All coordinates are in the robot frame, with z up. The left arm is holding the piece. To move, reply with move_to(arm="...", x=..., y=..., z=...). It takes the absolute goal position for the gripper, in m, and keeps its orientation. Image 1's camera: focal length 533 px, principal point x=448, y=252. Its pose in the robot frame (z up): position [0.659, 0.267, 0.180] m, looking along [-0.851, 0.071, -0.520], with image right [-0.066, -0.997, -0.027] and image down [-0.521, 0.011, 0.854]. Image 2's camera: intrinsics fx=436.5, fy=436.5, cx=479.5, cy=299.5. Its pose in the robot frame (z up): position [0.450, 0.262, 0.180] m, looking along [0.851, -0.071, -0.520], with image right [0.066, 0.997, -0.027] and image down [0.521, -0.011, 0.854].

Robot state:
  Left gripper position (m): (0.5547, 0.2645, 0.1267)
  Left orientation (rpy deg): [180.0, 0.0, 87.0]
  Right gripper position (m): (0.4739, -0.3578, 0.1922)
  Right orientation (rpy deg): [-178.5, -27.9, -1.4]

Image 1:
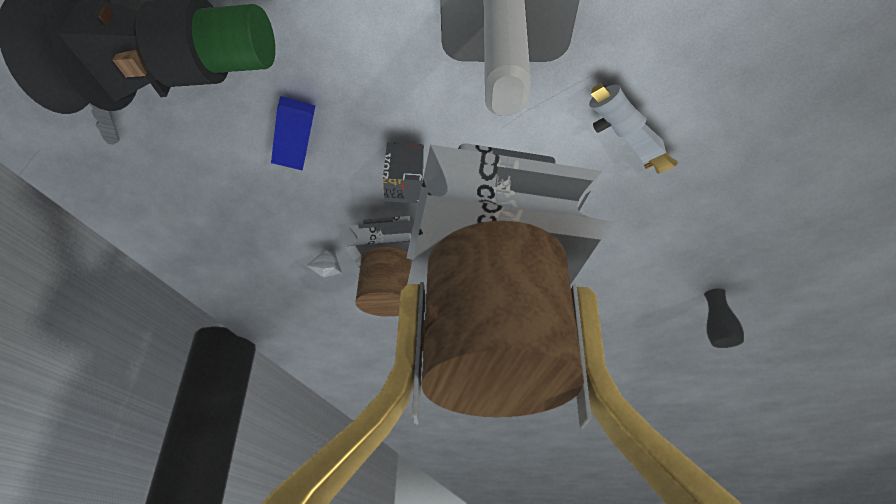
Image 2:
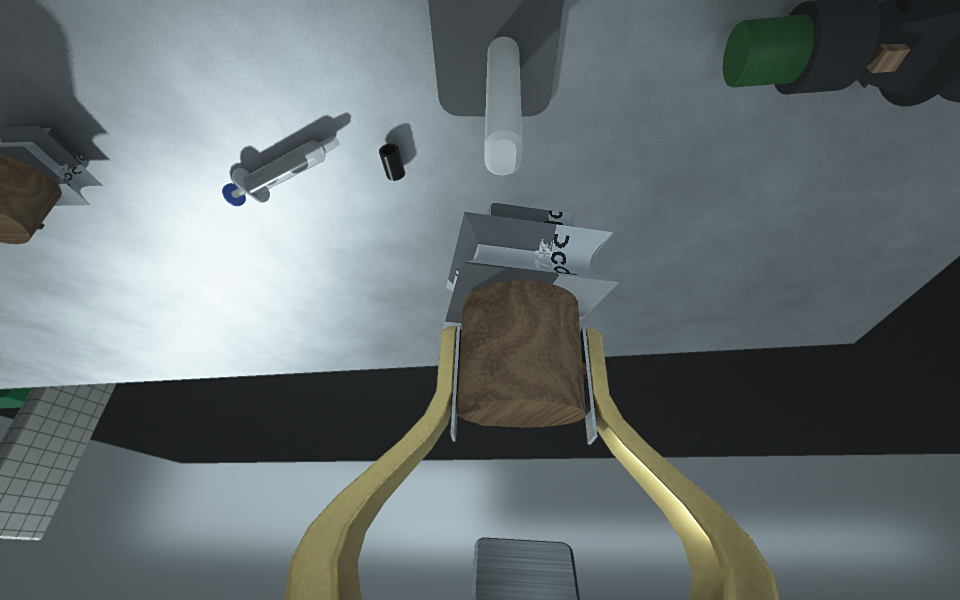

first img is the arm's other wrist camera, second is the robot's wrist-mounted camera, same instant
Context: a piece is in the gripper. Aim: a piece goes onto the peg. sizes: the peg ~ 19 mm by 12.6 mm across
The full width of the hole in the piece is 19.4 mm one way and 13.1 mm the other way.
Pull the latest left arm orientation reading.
[180.0, 0.0, 87.0]
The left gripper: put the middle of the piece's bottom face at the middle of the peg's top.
move_to(arm="left", x=0.5545, y=0.2598, z=0.0922)
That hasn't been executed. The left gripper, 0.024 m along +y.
move_to(arm="left", x=0.5547, y=0.2885, z=0.1267)
